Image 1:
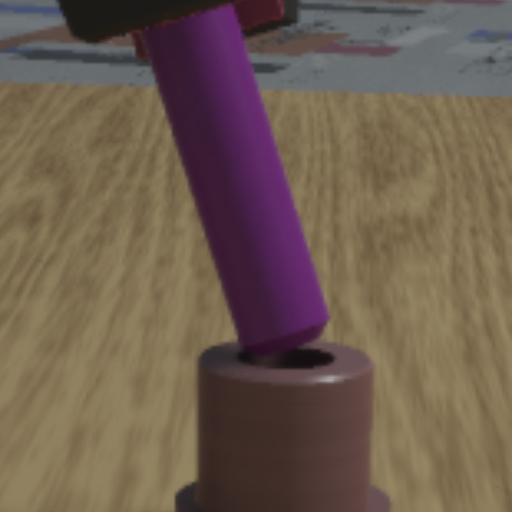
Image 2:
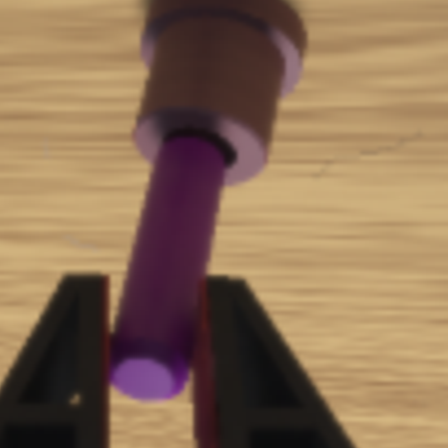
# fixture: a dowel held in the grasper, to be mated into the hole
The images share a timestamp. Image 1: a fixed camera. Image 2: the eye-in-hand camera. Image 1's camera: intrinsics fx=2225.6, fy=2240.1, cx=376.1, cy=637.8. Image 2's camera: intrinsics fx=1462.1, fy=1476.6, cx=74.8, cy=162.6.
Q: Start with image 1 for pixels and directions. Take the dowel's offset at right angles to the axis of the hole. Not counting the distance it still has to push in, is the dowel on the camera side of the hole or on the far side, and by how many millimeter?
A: On the camera side, 1 mm.

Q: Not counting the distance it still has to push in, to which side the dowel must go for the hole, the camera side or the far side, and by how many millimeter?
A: To the far side, 1 mm.

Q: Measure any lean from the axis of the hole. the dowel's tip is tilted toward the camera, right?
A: yes

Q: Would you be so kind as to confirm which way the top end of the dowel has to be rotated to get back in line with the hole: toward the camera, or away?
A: Toward

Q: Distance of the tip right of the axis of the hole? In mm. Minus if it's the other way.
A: 0

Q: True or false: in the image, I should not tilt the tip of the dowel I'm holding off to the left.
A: False

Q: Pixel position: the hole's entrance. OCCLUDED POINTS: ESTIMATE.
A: (285, 357)

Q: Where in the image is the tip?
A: (289, 347)

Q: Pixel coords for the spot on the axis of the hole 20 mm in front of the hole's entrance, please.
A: (289, 137)

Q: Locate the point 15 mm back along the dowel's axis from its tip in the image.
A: (239, 187)

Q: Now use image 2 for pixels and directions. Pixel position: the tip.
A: (191, 160)

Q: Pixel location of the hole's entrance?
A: (199, 150)

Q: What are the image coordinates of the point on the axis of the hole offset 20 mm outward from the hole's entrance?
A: (166, 296)

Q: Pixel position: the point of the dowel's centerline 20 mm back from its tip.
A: (168, 268)

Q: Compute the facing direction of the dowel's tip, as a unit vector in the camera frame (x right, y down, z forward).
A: [0.19, -0.58, 0.79]

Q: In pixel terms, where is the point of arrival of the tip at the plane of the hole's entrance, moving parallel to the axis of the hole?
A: (193, 152)

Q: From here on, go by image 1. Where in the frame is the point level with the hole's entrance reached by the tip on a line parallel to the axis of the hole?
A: (289, 359)

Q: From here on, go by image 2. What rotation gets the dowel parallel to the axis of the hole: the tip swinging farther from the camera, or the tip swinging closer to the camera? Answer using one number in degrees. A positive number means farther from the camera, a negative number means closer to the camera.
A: -21

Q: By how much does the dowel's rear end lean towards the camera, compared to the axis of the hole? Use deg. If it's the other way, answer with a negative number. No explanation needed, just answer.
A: 21

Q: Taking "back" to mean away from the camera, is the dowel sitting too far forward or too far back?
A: too far back

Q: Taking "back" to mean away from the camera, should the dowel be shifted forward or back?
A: forward
